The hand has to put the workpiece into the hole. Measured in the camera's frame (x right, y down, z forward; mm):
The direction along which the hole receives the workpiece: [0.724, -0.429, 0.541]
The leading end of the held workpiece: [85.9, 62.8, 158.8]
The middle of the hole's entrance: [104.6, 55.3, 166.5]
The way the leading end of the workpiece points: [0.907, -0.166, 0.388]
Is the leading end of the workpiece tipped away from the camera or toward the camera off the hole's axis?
away
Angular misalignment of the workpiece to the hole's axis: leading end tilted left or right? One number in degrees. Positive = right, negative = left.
19.3
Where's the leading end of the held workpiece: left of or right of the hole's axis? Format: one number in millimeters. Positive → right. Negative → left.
-5.1
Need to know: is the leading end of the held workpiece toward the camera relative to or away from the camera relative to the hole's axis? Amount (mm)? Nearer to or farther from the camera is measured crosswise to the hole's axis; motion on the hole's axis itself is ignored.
away, 1.0 mm
